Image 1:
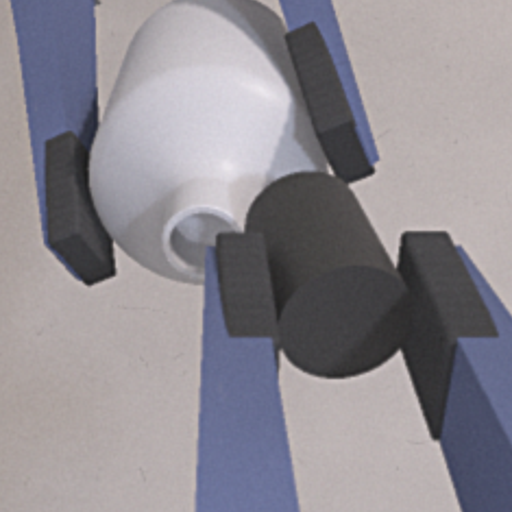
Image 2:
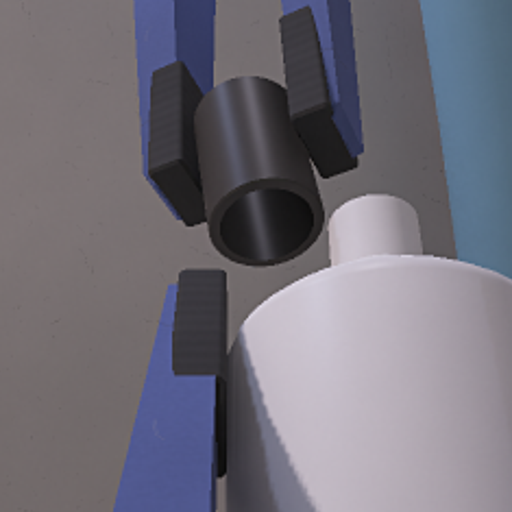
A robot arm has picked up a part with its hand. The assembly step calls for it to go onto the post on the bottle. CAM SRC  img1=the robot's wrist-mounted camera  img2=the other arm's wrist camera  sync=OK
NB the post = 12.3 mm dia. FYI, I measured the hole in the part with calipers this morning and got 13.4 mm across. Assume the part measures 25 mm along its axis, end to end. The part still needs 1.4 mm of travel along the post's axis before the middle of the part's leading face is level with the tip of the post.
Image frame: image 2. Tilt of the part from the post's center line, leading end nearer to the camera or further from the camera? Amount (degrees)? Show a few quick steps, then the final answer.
Leading end at [267, 225]
20 mm back along its center line: [249, 140]
If it were straight, that would be at [264, 127]
The difference has a component of 10.5 px further from the camera
At about 4.81 px/mm, that's 10.5 / 4.81 = 2.2 mm
Its tail end leans asin(2.2 / 20) = 6° that way, so its leading end points nearer to the camera
Answer: nearer, 6°
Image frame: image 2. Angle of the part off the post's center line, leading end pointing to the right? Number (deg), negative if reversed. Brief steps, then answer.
Leading end at [267, 225]
20 mm back along its center line: [249, 140]
If it were straight, that would be at [264, 127]
The difference has a component of 16.5 px to the left
At about 6.47 px/mm, that's 16.5 / 6.47 = 2.6 mm
Its tail end leans asin(2.6 / 20) = 7° that way, so its leading end points to the right
Answer: 7
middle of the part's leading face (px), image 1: [301, 222]
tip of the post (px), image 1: [203, 243]
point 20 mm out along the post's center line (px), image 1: [198, 314]
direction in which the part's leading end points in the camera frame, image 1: [-0.08, -0.54, 0.84]
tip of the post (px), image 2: [372, 223]
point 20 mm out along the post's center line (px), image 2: [361, 123]
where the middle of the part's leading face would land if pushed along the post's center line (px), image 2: [267, 233]
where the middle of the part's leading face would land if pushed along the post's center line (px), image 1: [301, 218]
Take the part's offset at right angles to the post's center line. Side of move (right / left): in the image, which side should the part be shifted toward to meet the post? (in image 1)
Left
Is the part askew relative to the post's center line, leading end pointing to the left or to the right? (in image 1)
left
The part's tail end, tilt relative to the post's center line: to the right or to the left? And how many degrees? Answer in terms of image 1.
right, 9°
